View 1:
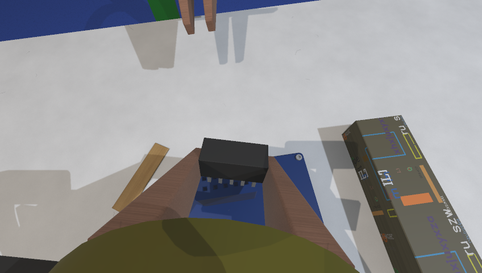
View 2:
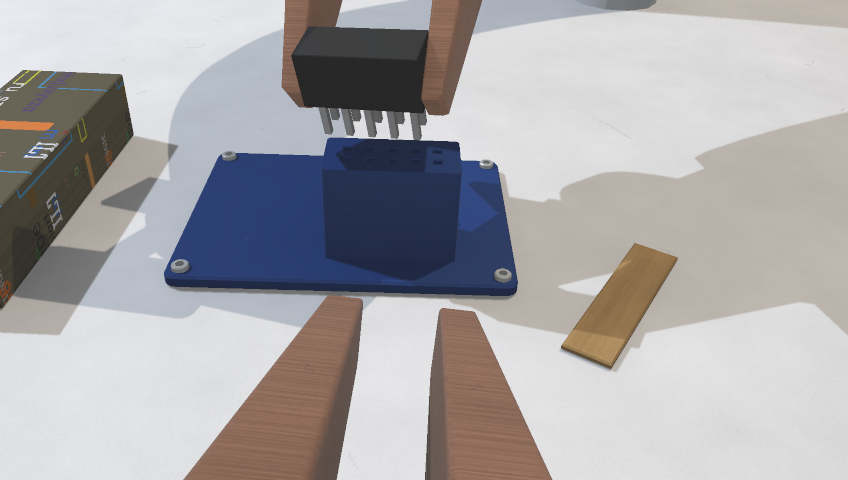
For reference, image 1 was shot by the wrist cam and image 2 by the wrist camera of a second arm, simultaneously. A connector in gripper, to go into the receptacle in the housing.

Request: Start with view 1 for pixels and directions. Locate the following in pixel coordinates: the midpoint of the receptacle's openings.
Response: [224, 180]
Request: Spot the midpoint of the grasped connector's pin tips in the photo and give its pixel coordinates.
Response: [231, 177]
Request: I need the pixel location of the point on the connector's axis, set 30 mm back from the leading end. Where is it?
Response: [234, 155]
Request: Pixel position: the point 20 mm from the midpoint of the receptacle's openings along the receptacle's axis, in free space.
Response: [222, 173]
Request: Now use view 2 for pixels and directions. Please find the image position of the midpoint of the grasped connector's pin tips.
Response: [375, 127]
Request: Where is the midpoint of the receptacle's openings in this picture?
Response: [392, 154]
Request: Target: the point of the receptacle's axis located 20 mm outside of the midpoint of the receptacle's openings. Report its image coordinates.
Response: [393, 102]
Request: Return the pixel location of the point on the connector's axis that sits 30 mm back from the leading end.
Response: [362, 53]
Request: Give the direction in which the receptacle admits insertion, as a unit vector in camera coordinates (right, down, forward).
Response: [-0.04, 0.83, 0.56]
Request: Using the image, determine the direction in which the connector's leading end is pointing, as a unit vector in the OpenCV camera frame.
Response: [0.10, 0.68, 0.72]
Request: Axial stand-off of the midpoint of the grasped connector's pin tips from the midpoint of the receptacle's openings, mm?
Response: 9.6 mm
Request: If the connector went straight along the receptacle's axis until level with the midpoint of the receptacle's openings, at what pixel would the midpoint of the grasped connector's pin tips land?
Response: [375, 152]
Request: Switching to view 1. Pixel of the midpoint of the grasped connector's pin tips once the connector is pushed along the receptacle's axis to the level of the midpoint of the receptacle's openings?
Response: [232, 180]
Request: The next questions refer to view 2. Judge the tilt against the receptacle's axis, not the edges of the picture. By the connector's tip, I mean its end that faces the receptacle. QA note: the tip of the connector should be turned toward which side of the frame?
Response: Left
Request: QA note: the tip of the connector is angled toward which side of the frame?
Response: Right
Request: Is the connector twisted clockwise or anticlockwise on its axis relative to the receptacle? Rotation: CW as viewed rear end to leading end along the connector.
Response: clockwise
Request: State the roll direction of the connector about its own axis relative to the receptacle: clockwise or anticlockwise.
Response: clockwise
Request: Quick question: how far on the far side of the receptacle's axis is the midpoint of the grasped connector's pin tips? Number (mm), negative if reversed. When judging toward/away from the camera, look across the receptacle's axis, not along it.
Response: 1.6
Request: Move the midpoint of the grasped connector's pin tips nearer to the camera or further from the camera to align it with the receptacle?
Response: nearer
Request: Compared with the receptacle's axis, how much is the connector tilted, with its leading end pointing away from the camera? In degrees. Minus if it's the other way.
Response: 12
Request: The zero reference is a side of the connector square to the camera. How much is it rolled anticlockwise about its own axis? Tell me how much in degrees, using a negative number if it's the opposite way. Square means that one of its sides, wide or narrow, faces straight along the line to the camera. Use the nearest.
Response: -22
